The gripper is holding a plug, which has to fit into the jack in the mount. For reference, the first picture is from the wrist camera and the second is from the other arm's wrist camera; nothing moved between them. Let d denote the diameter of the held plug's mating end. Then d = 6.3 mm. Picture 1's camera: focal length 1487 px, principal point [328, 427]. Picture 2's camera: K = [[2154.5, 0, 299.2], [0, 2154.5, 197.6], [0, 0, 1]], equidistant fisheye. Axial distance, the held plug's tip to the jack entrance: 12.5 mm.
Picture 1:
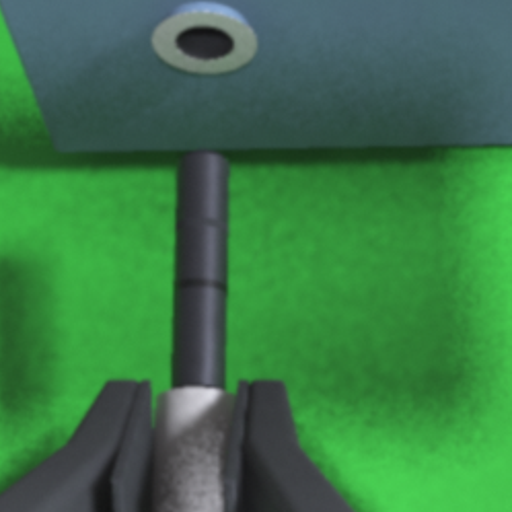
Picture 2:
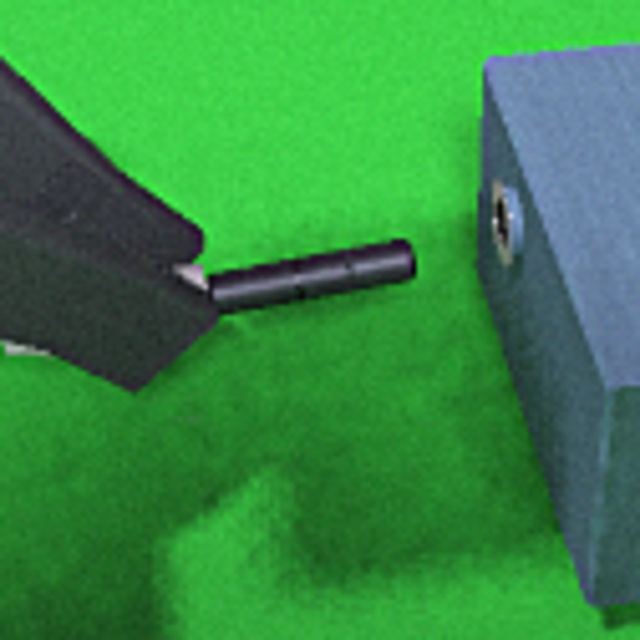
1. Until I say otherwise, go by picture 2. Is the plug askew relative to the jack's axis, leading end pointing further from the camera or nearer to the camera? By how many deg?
nearer, 4°

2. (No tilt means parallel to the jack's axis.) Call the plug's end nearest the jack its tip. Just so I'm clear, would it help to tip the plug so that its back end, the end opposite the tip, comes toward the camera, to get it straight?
Yes

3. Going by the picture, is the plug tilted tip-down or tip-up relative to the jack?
tip-up

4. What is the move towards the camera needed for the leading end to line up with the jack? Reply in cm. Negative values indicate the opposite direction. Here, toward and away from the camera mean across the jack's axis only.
0.35

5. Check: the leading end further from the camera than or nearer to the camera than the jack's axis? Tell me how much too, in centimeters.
further, 0.35 cm

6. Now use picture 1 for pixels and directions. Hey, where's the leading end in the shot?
[203, 157]

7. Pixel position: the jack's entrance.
[204, 43]

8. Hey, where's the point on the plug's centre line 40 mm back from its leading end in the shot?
[195, 485]

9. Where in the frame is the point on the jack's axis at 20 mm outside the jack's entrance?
[200, 191]

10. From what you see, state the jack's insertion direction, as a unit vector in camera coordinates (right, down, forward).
[0.00, -0.94, 0.34]

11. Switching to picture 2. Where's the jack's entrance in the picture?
[501, 223]

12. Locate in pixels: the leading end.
[414, 258]

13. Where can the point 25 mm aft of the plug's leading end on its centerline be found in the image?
[242, 289]

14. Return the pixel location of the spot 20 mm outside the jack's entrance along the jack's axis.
[363, 238]

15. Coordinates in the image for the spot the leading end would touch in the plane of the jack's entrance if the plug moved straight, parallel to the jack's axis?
[499, 248]

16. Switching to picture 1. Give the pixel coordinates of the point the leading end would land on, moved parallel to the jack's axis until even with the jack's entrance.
[206, 67]

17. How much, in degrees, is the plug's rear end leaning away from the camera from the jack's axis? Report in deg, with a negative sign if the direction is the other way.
5
